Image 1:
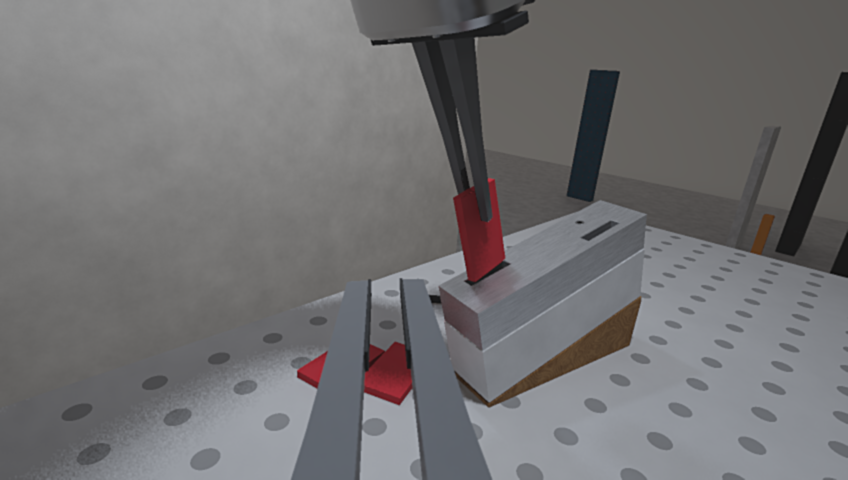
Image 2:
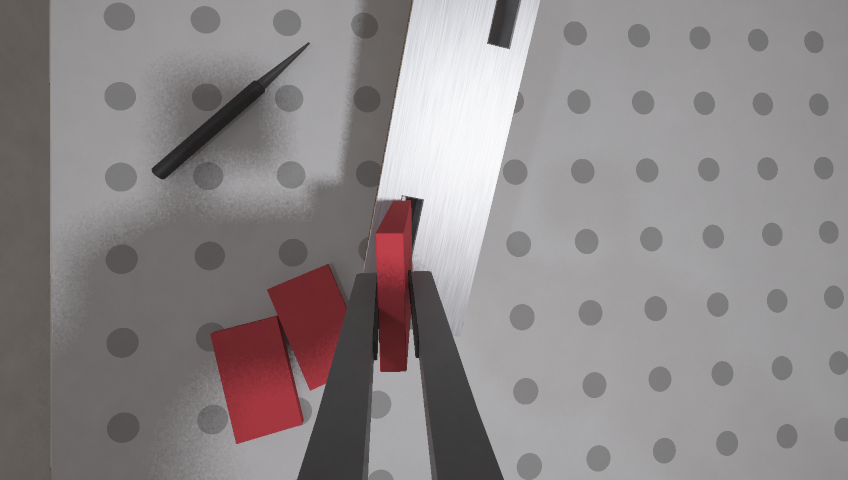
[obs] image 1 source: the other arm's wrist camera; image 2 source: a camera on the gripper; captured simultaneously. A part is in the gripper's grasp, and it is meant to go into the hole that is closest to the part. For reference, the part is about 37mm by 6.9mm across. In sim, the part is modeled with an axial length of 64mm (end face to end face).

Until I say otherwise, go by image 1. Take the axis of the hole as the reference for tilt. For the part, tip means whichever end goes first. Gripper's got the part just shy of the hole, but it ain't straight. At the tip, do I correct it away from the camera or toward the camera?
Away
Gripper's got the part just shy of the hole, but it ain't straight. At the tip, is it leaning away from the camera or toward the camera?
Toward
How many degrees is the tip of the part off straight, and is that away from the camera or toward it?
4°, toward the camera
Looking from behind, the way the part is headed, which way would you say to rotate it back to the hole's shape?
Clockwise.
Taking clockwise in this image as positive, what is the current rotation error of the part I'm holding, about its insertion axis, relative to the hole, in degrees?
-12°
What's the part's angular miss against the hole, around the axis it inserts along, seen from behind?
12 degrees counterclockwise
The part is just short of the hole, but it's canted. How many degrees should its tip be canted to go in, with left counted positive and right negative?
+2°
